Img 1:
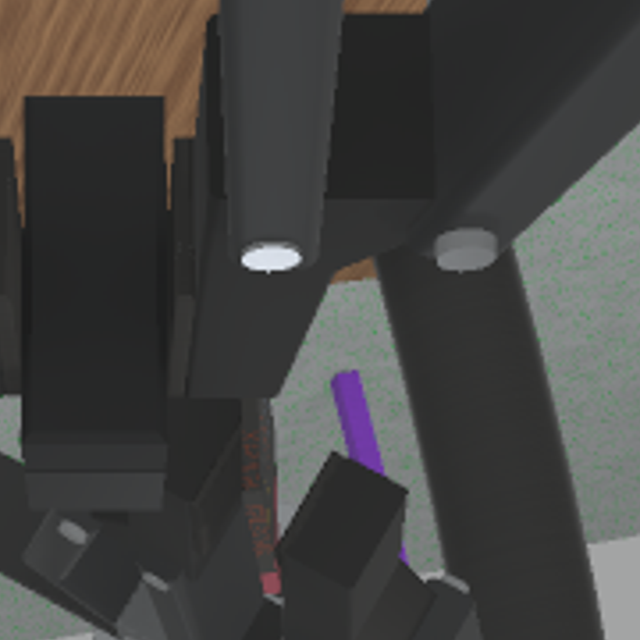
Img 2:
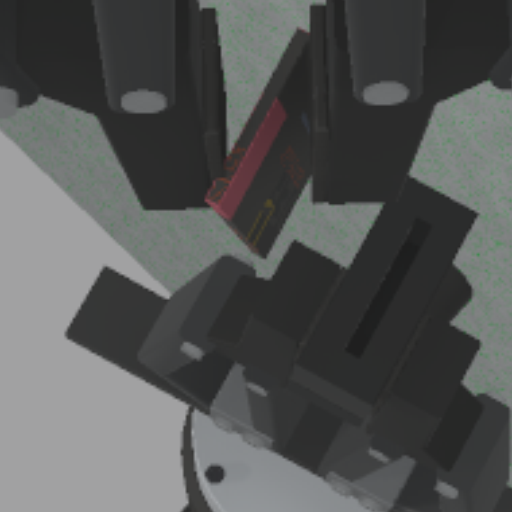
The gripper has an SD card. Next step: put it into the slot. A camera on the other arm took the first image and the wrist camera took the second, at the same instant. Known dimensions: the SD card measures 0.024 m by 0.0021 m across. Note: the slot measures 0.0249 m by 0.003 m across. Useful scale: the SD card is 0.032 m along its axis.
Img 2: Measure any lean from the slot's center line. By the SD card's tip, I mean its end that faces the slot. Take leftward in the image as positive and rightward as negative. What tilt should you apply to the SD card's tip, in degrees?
11°

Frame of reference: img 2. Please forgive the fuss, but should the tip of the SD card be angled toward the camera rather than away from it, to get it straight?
Yes

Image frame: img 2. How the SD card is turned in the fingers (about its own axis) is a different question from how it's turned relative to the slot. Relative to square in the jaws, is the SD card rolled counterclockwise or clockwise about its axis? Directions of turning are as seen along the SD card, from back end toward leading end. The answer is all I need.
Clockwise

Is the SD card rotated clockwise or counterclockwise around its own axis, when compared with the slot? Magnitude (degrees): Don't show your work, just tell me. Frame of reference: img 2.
Clockwise, 1 degree

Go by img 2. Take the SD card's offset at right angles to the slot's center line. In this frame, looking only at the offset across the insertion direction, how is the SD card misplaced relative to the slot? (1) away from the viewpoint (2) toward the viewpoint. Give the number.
1

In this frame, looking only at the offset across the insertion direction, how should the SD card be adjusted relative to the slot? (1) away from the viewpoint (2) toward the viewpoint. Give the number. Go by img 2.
2

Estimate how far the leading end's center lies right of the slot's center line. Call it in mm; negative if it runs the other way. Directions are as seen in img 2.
-17.8

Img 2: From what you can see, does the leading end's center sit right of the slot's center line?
No
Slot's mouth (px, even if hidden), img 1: (95, 352)
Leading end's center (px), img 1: (249, 400)
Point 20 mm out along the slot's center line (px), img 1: (96, 412)
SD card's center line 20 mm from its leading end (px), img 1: (263, 473)
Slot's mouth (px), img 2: (388, 287)
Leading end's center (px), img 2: (298, 183)
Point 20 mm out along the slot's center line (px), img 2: (405, 252)
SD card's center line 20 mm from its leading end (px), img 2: (275, 144)
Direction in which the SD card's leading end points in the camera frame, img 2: [0.18, 0.07, 0.98]
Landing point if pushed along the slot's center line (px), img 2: (291, 224)
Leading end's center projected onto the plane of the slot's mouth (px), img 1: (263, 340)
